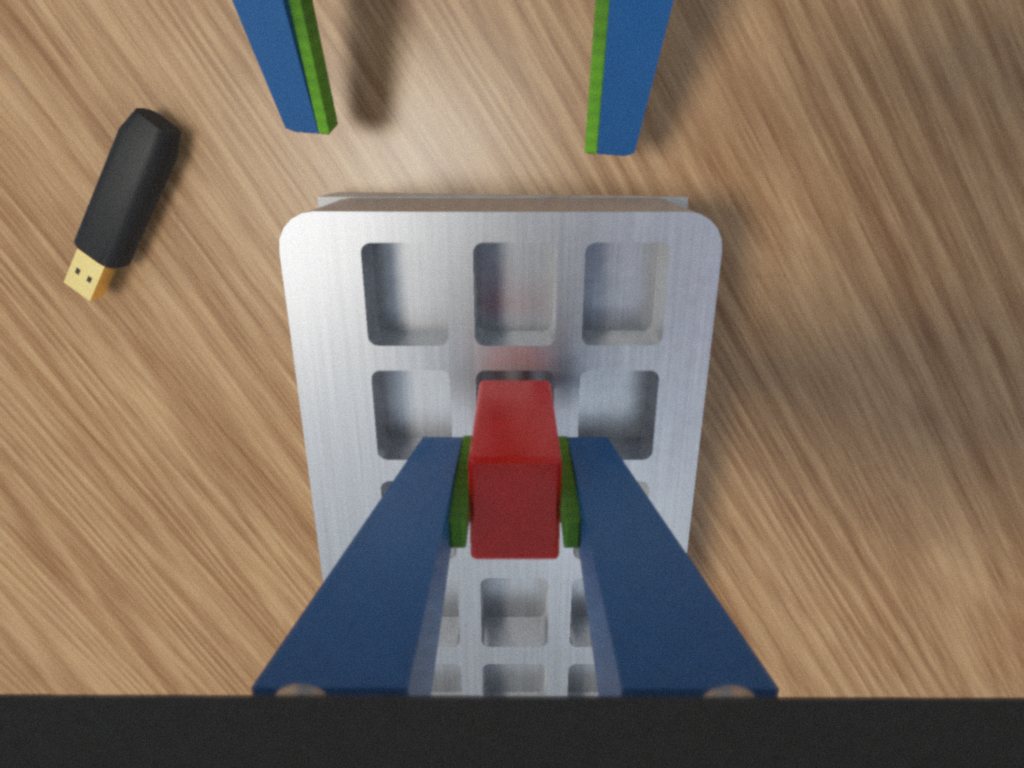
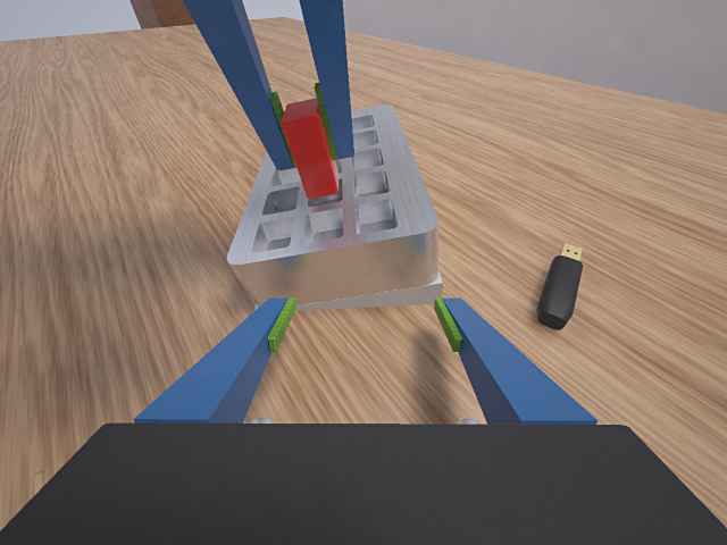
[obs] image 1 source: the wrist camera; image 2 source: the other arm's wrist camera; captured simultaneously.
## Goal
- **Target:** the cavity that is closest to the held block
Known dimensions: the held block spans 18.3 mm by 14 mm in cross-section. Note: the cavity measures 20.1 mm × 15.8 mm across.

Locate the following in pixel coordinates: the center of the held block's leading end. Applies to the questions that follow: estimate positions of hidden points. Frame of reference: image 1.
(515, 421)
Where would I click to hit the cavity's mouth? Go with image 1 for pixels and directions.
(515, 416)
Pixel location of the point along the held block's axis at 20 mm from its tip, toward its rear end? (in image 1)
(515, 469)
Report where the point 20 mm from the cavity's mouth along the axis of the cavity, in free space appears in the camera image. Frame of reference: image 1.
(515, 462)
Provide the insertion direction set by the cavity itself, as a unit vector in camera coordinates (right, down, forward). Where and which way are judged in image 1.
[0.00, -0.36, 0.93]
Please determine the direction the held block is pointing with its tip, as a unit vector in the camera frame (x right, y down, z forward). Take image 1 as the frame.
[0.00, -0.36, 0.93]
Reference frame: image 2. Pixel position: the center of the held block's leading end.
(323, 186)
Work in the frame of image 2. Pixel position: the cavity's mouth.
(325, 192)
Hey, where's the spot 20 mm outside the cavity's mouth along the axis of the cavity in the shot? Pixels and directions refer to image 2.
(313, 150)
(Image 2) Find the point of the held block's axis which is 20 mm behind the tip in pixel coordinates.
(311, 143)
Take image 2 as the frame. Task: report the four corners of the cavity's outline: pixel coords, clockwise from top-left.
(310, 184), (342, 178), (342, 200), (307, 207)
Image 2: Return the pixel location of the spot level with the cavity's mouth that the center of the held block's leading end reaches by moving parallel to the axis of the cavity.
(325, 192)
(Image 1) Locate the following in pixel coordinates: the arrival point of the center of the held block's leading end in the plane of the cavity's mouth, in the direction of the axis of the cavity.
(515, 415)
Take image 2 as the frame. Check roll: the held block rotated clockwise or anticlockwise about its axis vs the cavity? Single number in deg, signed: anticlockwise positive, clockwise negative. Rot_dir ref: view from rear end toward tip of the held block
0
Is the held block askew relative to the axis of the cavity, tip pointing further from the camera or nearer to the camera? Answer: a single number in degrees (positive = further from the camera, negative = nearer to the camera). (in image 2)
0
